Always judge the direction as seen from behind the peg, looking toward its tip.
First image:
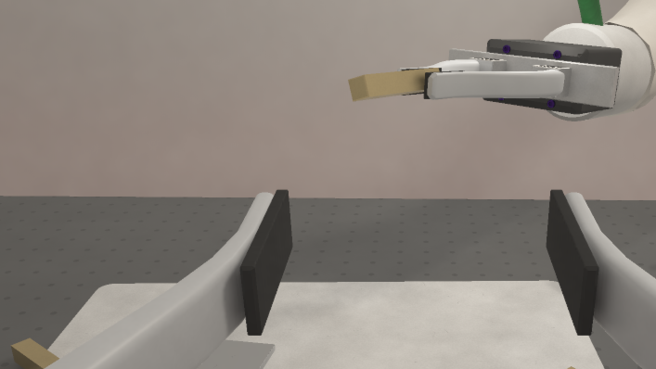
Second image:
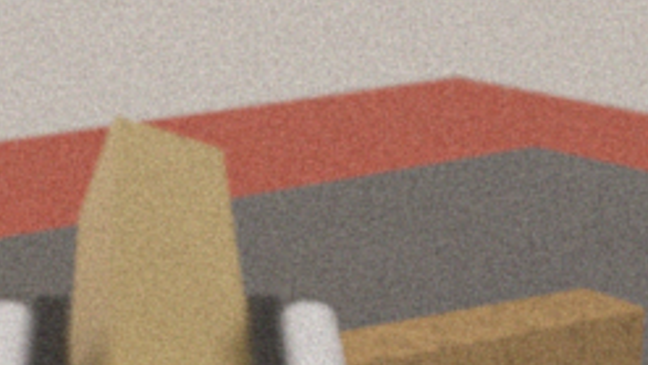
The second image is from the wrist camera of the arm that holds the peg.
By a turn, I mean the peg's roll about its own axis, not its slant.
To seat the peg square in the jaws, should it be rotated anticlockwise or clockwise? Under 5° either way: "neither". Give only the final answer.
Anticlockwise

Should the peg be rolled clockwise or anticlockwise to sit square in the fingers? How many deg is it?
19.3° anticlockwise
